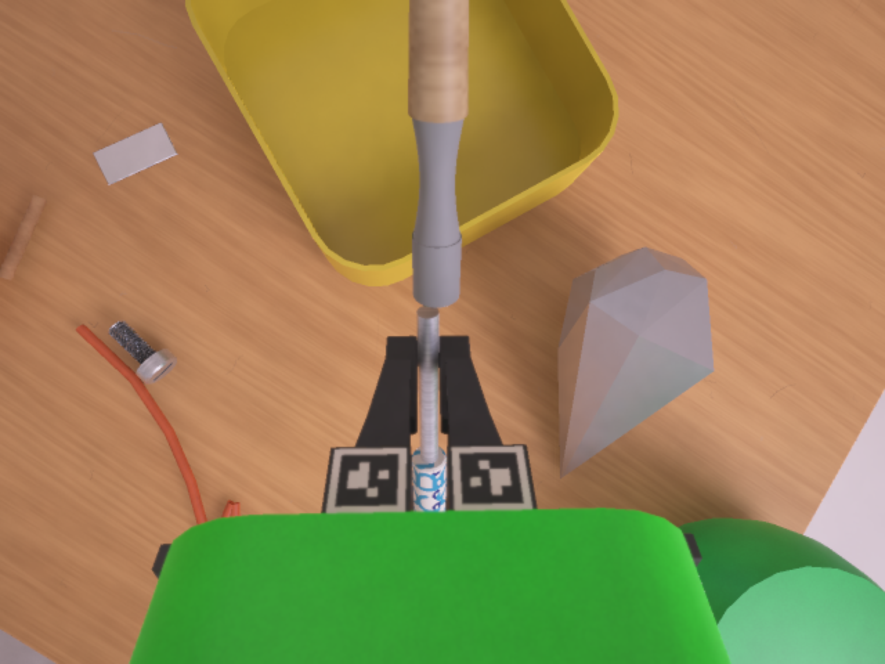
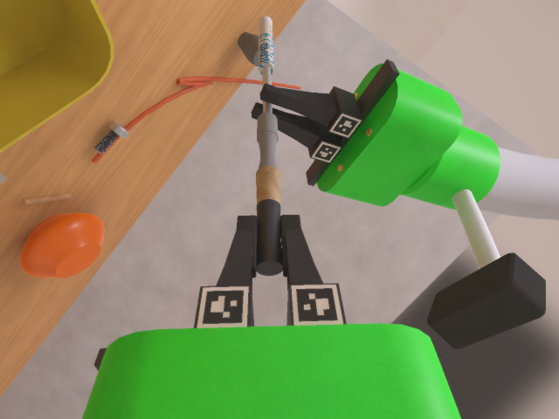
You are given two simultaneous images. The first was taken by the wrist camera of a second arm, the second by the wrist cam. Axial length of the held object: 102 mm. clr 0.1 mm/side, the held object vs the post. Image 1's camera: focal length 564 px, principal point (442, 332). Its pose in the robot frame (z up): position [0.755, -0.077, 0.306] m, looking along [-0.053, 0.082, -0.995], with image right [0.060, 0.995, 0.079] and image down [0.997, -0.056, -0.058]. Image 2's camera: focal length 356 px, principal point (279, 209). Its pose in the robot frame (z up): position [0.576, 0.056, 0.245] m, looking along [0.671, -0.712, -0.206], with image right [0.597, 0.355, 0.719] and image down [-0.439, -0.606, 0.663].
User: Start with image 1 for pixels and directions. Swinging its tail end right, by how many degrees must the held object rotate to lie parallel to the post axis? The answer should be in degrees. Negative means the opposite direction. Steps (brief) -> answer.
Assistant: Leading end at (436, 294)
50 mm back along its center line: (438, 94)
If it were straight, that would be at (436, 95)
The difference has a component of 1.7 px right
At about 4.86 px/mm, that's 1.7 / 4.86 = 0.3 mm
Its tail end leans asin(0.3 / 50) = 0° that way
Final answer: 0
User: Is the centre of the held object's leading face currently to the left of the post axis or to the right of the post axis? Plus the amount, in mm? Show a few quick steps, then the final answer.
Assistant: Leading end at (436, 294), post at (427, 311)
Gap along the axis ≈ 4.5 mm
Pushed straight on, it lands at (436, 308)
Its miss has a component of 8.5 px right
Scale that way ≈ 3.78 px/mm
Offset = 8.5 / 3.78 = 2.2 mm
Final answer: Right, 2.2 mm
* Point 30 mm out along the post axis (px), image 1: (426, 207)
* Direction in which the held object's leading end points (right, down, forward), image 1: [-0.01, 0.79, 0.62]
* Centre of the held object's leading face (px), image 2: (267, 120)
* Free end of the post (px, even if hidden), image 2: (267, 119)
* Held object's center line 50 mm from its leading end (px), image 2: (268, 179)
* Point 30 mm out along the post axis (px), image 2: (268, 152)
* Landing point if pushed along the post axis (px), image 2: (267, 116)
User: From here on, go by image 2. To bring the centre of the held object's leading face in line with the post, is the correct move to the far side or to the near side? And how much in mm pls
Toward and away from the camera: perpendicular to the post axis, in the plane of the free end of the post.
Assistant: Far side, 2.6 mm
